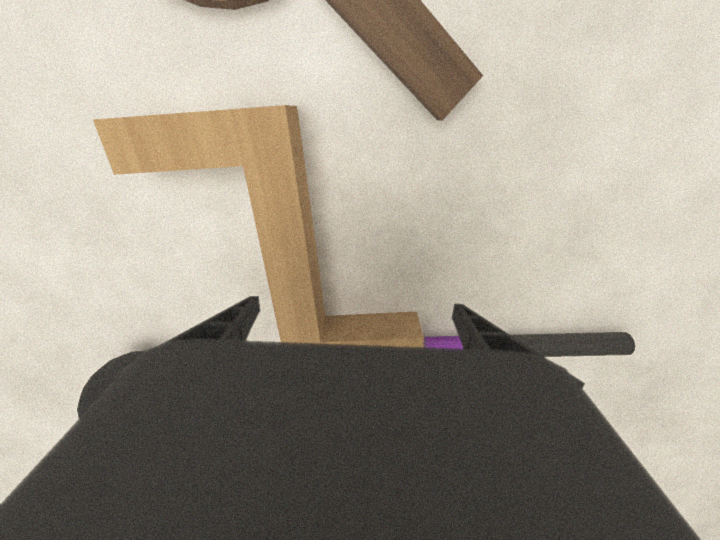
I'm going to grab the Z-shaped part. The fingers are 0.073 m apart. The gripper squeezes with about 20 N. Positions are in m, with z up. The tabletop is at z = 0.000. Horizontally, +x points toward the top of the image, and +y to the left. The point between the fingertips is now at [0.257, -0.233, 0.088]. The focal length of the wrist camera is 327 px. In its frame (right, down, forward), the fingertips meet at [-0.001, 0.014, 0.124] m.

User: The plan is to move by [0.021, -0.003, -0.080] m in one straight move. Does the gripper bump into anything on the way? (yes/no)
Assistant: yes
